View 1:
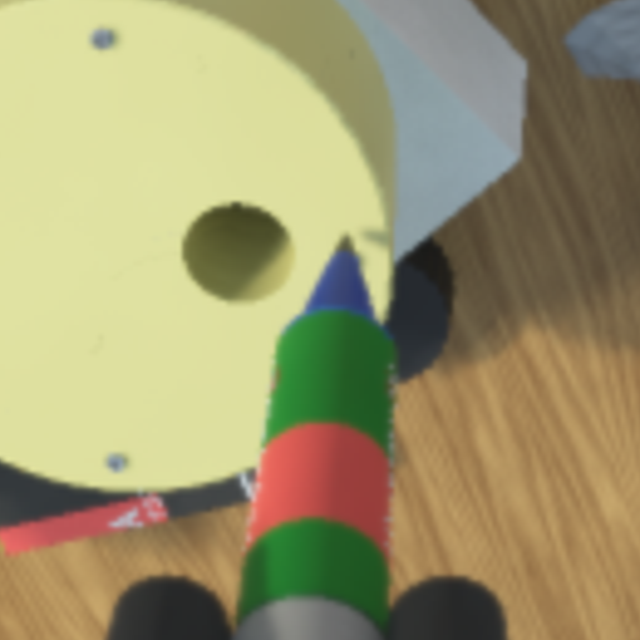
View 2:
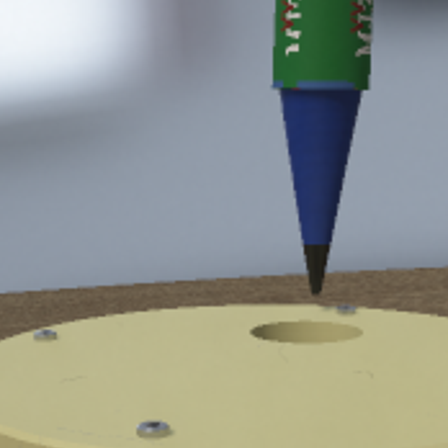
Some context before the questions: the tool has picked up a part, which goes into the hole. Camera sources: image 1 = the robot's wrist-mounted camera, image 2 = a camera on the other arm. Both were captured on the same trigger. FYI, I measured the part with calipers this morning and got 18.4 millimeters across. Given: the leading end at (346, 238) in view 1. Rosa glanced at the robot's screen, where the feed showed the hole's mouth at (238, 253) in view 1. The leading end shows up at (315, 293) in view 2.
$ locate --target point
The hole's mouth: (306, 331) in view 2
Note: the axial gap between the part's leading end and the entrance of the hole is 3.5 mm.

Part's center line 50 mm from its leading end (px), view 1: (331, 396)
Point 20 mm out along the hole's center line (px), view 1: (226, 309)
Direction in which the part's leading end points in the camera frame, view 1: [0.02, -0.59, 0.80]
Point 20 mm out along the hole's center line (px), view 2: (308, 218)
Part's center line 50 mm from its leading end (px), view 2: (323, 32)
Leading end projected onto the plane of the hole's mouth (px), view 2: (315, 311)
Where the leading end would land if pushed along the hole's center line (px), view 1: (347, 229)
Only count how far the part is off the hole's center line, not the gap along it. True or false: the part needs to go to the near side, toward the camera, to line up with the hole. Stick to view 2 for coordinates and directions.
True
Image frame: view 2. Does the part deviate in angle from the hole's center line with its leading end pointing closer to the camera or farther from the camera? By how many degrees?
0.0°
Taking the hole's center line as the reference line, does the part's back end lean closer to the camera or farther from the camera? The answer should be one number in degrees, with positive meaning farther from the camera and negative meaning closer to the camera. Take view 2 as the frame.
0.0
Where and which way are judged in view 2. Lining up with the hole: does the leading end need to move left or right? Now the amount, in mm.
Left, 1.7 mm
